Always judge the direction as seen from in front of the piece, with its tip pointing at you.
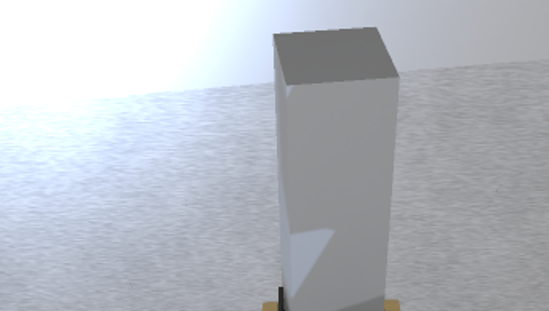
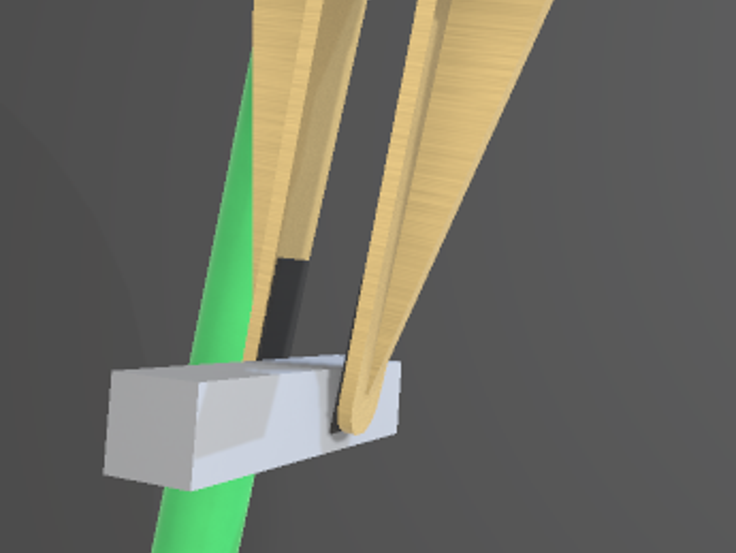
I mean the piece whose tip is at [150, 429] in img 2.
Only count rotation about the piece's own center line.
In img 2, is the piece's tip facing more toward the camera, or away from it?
Toward
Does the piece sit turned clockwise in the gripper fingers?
No
